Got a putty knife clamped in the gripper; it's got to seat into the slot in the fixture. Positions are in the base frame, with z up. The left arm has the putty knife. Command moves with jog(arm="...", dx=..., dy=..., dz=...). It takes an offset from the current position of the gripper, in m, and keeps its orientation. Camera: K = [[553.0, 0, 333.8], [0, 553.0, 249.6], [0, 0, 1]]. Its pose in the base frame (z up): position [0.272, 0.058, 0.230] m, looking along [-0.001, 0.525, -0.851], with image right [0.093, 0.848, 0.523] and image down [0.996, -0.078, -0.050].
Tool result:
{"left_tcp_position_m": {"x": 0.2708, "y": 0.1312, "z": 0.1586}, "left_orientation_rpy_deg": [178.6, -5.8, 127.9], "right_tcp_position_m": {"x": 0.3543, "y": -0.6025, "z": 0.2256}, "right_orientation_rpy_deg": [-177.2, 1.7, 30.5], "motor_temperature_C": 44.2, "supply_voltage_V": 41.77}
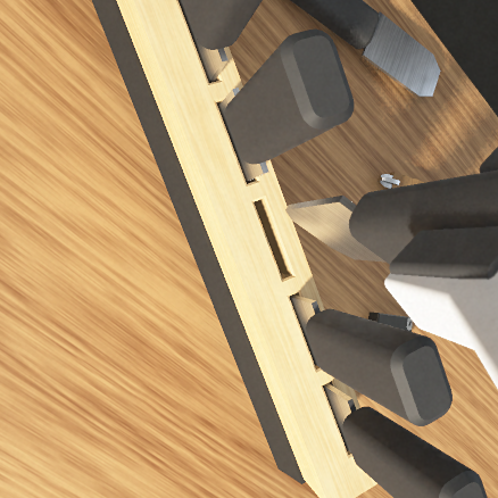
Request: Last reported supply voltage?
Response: 41.77 V

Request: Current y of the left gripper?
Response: 0.1312

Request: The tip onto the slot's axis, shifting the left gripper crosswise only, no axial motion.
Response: jog(arm="left", dx=0.0012, dy=-0.0063, dz=-0.0011)
